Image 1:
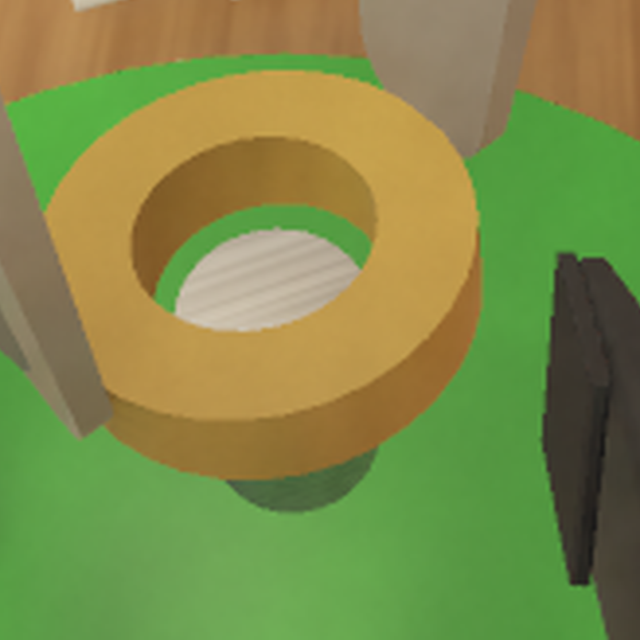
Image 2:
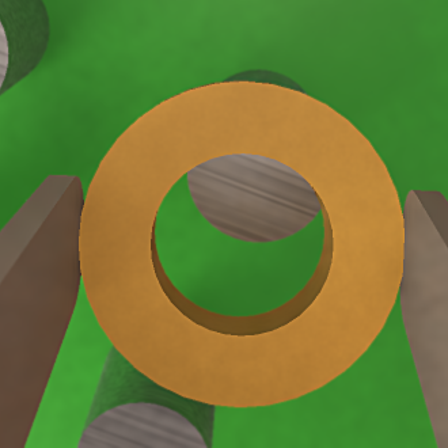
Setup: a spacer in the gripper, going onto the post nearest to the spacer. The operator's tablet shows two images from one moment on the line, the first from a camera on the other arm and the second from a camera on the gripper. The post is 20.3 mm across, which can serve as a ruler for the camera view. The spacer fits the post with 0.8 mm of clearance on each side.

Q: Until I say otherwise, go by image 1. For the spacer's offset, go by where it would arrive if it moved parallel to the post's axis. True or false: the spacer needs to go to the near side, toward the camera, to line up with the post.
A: False
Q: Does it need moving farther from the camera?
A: Yes.
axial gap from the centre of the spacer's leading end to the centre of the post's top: 0.013 m
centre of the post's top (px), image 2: (259, 173)
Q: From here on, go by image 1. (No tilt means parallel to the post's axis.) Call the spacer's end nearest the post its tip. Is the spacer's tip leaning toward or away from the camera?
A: It's leaning toward the camera.
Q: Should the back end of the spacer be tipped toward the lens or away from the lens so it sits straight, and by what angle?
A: Toward the lens, 9°
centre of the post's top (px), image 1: (273, 314)
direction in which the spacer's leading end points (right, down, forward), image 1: [0.12, 0.65, 0.75]
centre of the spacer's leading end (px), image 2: (239, 232)
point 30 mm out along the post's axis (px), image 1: (243, 149)
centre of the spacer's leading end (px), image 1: (270, 294)
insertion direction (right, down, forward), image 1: [0.05, 0.54, 0.84]
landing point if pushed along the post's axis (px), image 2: (241, 202)
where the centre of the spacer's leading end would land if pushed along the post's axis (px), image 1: (281, 358)
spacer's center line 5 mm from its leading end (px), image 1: (261, 261)
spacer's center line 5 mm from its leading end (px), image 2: (240, 238)
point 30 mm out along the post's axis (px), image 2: (260, 241)
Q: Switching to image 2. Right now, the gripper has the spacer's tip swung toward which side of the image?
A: Left
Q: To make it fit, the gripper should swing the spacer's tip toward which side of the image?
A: Right
